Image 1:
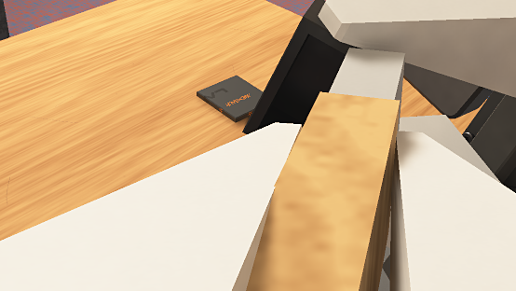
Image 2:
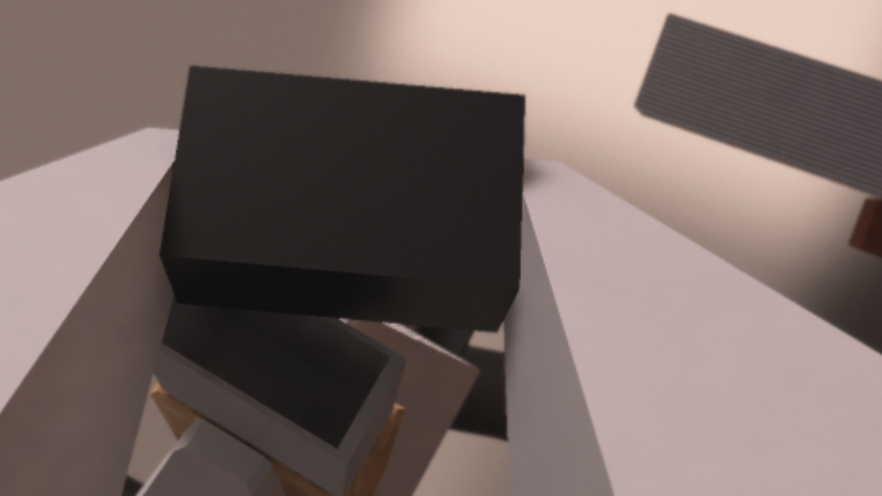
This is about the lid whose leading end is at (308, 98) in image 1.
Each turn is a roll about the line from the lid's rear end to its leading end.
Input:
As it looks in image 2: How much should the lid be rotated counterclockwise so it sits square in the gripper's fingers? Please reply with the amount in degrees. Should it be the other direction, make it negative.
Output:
0
